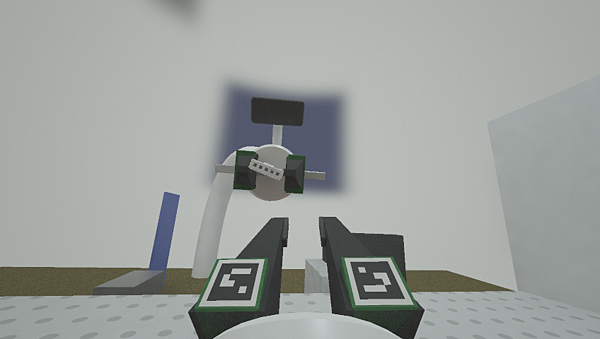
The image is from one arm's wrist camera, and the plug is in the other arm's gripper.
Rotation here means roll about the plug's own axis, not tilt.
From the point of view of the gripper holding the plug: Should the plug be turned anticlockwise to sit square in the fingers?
no
